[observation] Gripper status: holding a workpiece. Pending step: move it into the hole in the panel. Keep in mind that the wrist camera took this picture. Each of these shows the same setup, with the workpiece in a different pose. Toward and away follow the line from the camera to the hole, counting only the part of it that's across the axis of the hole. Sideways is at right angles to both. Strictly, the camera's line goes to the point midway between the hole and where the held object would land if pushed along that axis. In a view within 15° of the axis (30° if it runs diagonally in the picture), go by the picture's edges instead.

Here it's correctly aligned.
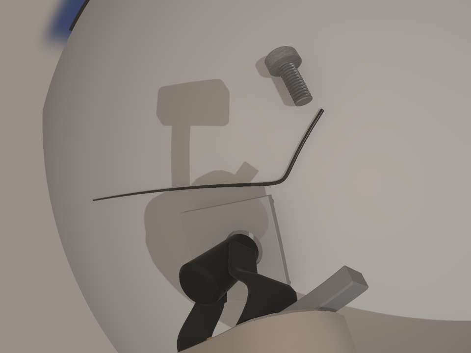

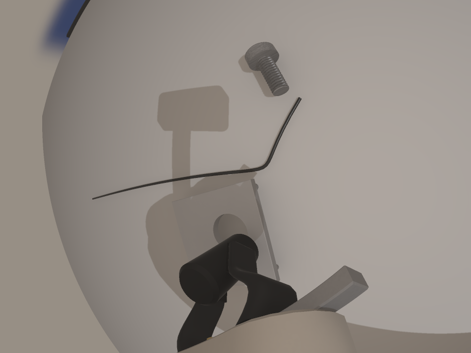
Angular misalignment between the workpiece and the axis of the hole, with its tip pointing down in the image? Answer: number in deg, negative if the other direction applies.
0
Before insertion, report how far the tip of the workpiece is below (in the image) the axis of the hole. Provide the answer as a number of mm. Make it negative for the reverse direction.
14.3
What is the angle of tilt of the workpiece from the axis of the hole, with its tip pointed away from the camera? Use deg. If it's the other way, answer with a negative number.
0
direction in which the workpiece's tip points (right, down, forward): [0.46, -0.06, 0.88]
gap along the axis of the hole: 4.2 mm
